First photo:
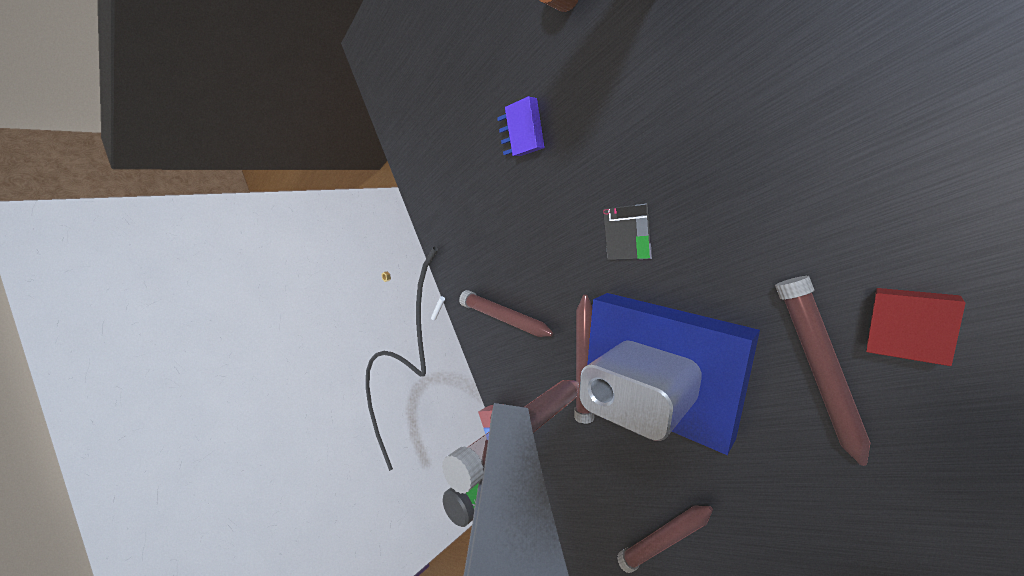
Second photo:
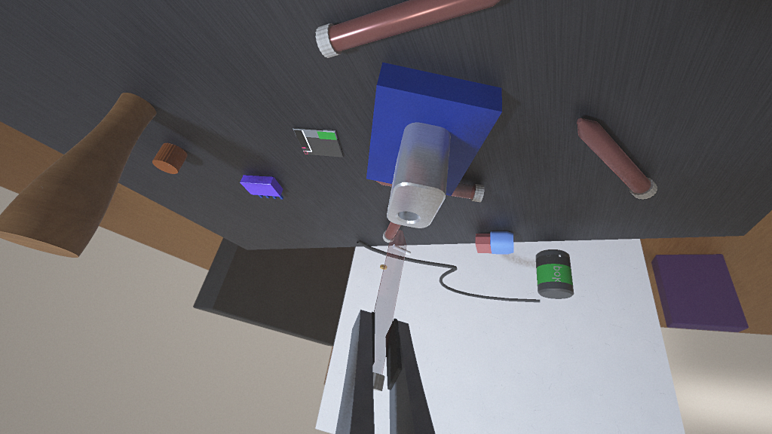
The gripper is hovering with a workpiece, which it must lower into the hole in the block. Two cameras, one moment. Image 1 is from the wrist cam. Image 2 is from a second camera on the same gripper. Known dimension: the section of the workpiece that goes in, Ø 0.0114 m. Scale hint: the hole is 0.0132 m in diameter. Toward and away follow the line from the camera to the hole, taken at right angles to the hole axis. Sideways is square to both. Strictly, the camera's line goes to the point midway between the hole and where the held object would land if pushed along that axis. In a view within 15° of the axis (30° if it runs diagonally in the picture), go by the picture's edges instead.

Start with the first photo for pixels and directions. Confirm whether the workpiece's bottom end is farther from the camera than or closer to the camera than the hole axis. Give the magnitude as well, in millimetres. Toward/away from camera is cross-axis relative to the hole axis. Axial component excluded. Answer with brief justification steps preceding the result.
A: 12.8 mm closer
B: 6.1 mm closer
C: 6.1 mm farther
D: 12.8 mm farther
The first photo: leading end at (576, 383), hole at (600, 391)
The second photo: leading end at (400, 231), hole at (408, 217)
Let g be the gap along the axis, d the offset away from the first photo's camera, and s the offset downward in the first photo
s ≈ -10.8 mm
In the first photo it looks 7.3 mm out along the axis: 0.63 g + 0.78 d + 0.03 s = 7.3
In the second photo it looks 9.5 mm out along the axis: 0.89 g + 0.33 d - 0.32 s = 9.5
Solving: g = 4.5 mm, d = 6.1 mm
=> C
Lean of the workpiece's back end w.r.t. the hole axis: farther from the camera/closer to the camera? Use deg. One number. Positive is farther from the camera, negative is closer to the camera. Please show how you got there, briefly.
If it were straight, the workpiece would be seen about 41° from end-on
It's seen about 36° from end-on
Its back end leans 41 - 36 = 5° closer to the camera, so its leading end points farther from the camera
=> -5
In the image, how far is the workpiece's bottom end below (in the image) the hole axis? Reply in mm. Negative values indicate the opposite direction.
-10.8
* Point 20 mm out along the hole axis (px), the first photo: (580, 407)
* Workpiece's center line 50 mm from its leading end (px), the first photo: (523, 423)
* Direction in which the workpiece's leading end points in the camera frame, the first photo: [0.59, -0.17, 0.79]
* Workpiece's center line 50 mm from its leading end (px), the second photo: (385, 305)
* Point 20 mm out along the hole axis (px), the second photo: (403, 246)
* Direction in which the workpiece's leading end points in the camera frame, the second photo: [0.20, -0.83, 0.52]
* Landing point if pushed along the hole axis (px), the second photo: (401, 225)
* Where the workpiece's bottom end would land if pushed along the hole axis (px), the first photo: (580, 380)
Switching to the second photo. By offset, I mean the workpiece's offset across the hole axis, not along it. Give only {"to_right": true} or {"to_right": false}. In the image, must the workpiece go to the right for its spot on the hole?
{"to_right": true}
